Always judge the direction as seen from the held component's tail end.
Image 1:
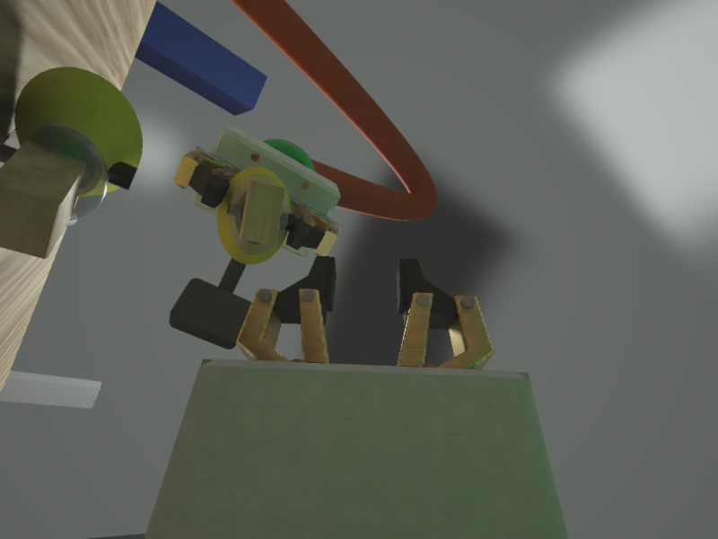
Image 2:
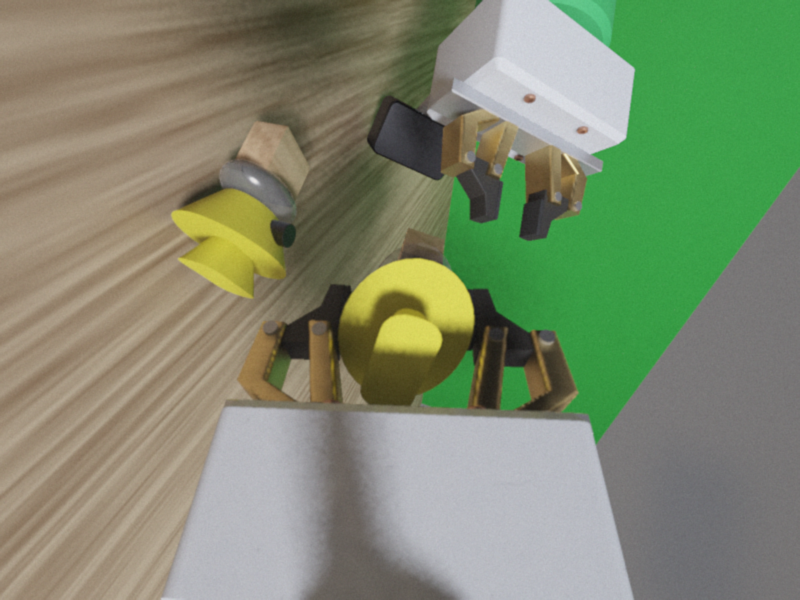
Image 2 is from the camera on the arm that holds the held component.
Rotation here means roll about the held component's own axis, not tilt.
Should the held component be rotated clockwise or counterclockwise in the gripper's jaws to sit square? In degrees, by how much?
Counterclockwise, 16 degrees
